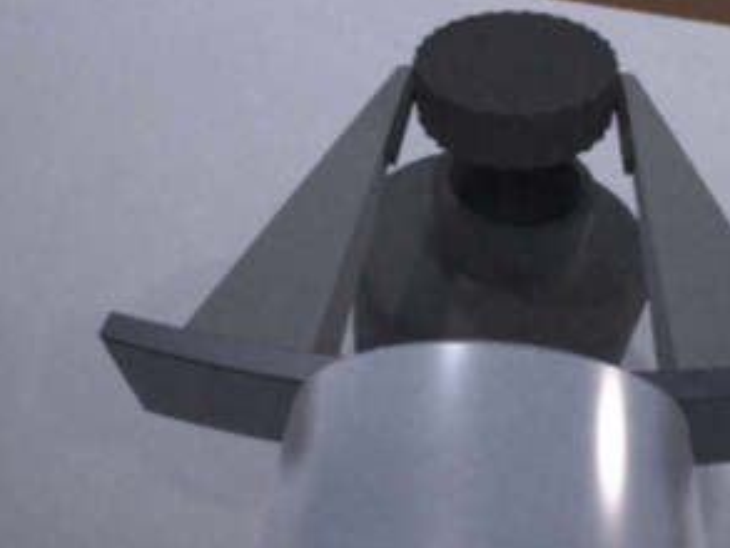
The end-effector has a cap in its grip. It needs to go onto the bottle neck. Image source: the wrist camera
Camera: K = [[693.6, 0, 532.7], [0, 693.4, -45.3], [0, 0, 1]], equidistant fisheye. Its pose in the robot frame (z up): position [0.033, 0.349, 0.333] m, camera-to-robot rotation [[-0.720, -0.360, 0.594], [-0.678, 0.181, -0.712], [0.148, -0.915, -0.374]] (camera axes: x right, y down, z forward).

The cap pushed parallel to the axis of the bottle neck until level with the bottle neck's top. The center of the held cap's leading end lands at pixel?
(503,177)
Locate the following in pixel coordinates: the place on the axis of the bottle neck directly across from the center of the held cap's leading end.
(529,109)
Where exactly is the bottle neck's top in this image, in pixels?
(516,179)
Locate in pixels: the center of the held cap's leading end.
(515,107)
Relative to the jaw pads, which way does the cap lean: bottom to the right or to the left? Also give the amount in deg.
0 degrees
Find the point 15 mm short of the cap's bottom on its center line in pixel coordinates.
(516,56)
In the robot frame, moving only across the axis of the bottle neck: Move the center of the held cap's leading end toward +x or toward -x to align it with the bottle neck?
-x
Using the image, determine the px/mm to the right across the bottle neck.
3.7
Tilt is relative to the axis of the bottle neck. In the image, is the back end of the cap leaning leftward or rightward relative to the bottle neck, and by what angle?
Leftward, 7°
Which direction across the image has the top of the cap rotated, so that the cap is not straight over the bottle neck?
Left
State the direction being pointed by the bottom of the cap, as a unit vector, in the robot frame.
[-0.09, -0.08, -0.99]
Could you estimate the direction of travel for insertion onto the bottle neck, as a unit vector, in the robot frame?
[0.00, 0.00, -1.00]
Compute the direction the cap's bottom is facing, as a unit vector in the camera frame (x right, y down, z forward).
[-0.03, 0.93, 0.38]
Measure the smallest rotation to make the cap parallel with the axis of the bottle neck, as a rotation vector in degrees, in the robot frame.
[5, -5, 0]
